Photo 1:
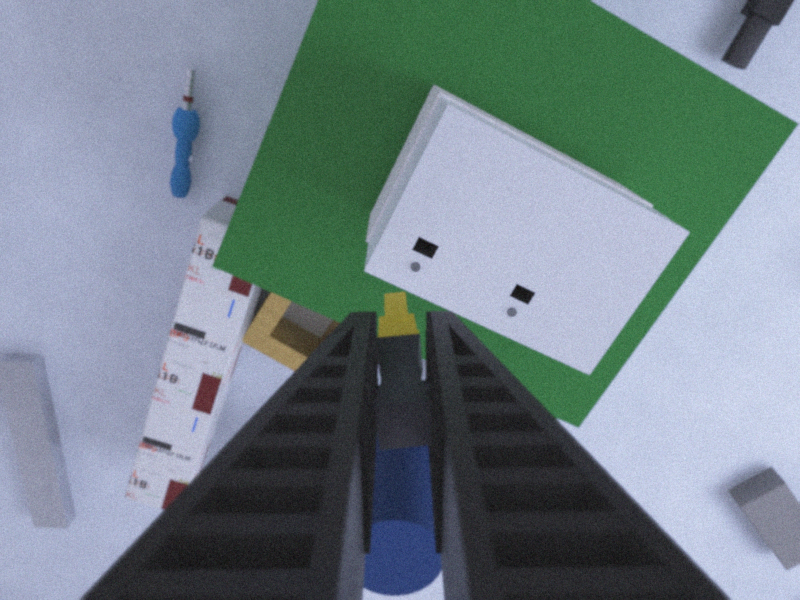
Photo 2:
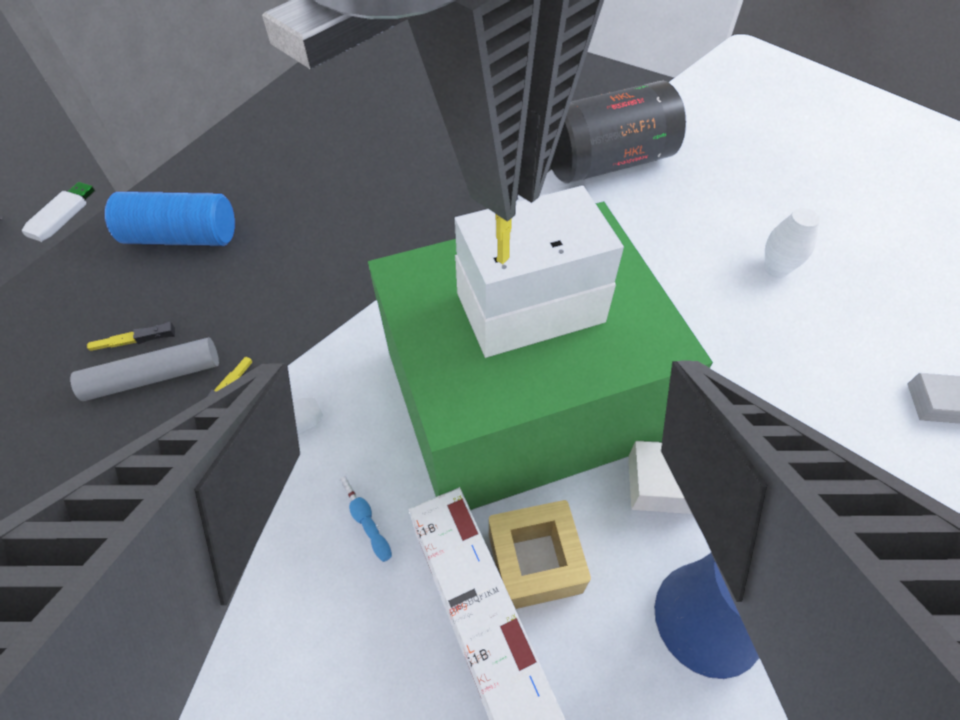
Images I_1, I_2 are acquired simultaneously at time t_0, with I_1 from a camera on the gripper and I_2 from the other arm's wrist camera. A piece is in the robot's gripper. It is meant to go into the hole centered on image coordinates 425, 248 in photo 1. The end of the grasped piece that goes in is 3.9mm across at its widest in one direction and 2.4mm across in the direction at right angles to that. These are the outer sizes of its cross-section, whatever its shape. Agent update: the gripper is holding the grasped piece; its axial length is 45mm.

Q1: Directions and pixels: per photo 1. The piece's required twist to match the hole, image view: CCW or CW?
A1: CW
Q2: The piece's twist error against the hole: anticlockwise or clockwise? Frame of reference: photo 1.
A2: The twist error is anticlockwise.
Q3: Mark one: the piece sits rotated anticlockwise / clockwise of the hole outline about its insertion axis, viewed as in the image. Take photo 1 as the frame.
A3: anticlockwise
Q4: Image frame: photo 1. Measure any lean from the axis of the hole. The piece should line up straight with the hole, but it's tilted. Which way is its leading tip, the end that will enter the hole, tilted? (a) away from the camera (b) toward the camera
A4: a
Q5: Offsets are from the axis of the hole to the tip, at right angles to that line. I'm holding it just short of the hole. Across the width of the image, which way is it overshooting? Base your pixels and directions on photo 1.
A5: To the left.
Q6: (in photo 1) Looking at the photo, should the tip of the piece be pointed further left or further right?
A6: It should be pointed further right.
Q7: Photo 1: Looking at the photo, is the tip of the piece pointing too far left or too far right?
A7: It's pointing too far left.
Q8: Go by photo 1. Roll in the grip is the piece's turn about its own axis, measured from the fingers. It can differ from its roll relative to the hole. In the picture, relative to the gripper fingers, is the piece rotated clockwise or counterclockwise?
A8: It's rotated counterclockwise.
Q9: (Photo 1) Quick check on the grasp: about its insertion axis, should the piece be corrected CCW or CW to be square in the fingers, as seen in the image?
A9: CW
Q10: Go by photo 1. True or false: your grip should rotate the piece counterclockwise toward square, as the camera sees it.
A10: False
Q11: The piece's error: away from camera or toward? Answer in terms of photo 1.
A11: Away from the camera.
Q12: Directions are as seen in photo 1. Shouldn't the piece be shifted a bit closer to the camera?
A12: Yes
